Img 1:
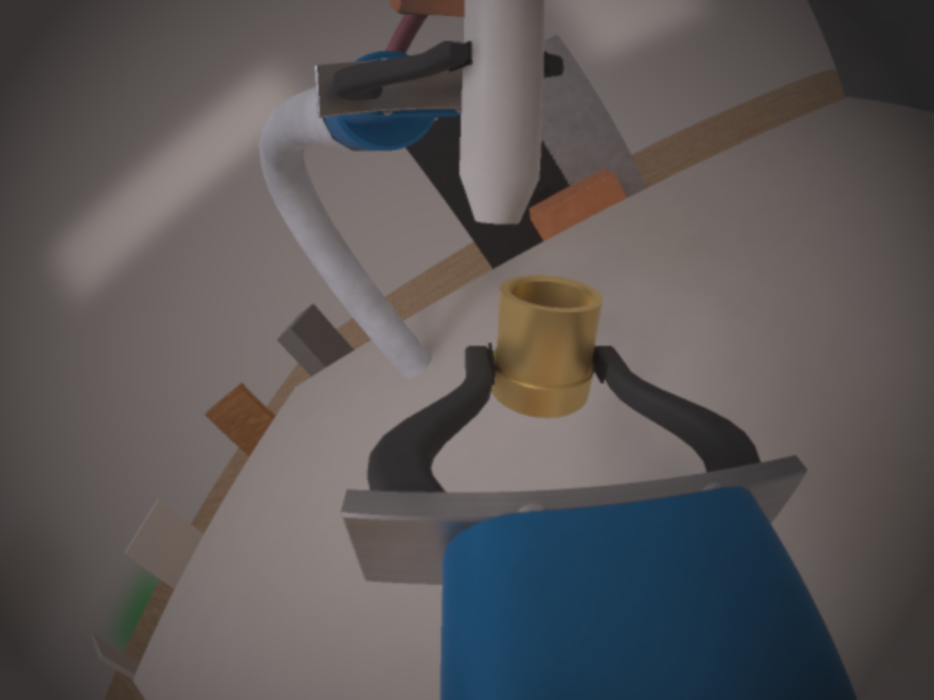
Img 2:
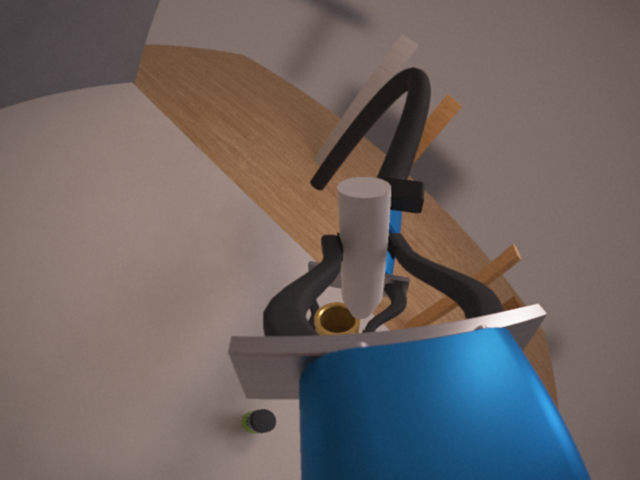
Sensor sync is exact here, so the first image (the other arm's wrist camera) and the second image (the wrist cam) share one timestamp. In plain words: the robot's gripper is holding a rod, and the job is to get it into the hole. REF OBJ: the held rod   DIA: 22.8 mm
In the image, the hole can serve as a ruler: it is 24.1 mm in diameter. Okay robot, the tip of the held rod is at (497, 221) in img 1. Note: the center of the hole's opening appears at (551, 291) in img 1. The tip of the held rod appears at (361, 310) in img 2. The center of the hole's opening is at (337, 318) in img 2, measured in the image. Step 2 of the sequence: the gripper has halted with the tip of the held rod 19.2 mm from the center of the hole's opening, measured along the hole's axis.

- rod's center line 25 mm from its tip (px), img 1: (501, 137)
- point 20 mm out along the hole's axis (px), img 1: (557, 225)
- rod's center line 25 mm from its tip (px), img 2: (362, 280)
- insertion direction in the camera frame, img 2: [0.05, 0.85, 0.53]
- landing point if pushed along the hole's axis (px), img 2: (358, 330)
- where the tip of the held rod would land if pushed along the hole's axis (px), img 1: (494, 282)
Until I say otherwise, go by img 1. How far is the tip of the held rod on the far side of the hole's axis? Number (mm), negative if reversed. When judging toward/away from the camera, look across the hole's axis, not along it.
3.7
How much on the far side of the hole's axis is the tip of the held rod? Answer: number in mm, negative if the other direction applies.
3.7
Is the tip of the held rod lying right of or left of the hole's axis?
left
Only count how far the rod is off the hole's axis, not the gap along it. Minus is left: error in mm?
-17.5 mm
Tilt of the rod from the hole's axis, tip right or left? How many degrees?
left, 1°
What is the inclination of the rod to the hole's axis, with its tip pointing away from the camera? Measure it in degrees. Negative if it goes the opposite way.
-4
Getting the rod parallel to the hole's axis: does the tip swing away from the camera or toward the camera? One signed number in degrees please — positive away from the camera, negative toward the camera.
4
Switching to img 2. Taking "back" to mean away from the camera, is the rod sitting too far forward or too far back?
too far forward
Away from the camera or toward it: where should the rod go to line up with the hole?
Away from it
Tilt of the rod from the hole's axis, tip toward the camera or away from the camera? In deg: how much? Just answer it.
away, 3°
